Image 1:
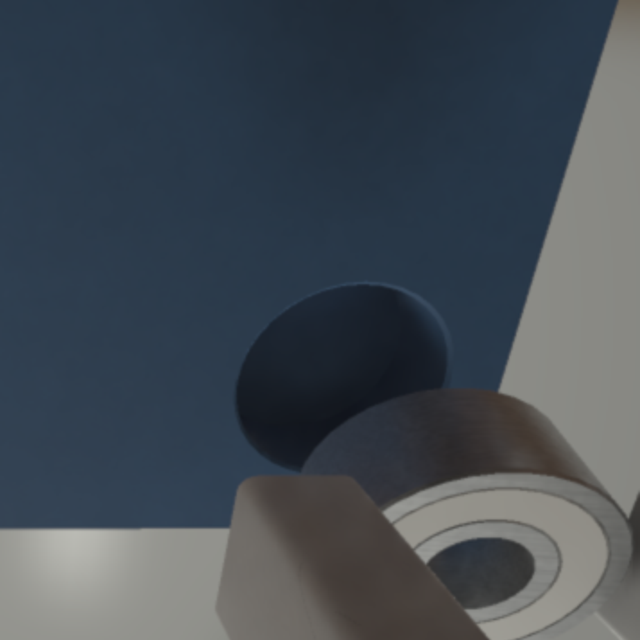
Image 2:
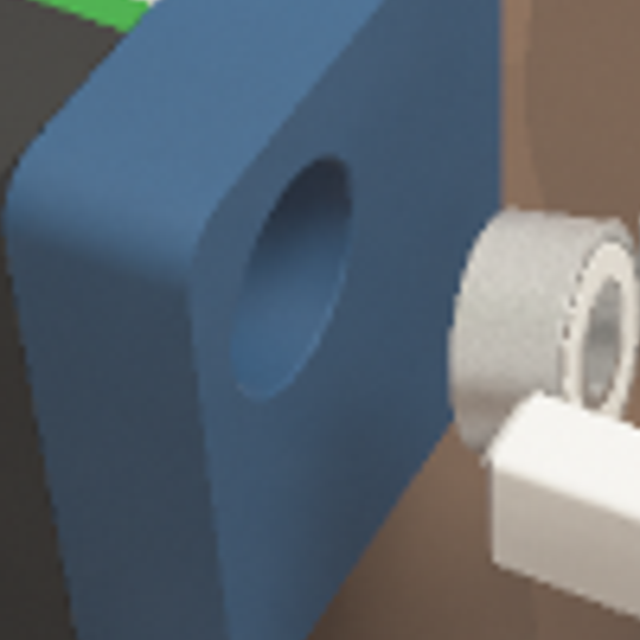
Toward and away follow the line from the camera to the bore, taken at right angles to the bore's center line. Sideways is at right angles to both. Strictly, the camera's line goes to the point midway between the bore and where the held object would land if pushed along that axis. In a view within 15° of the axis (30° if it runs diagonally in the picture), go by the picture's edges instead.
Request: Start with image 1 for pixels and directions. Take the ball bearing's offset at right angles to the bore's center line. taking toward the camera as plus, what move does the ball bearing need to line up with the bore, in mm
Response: -2 mm
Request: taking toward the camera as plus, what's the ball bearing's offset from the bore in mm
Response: +2 mm
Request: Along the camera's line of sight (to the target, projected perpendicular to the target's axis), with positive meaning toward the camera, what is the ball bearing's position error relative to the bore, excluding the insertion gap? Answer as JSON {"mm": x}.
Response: {"mm": 2}
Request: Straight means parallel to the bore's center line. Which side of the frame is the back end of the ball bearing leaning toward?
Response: Left
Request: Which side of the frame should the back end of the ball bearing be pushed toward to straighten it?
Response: Right
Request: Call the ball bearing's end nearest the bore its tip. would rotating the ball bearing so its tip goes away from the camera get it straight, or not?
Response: yes
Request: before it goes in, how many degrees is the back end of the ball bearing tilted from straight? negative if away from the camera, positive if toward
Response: -1.8°
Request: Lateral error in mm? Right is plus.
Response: -1 mm
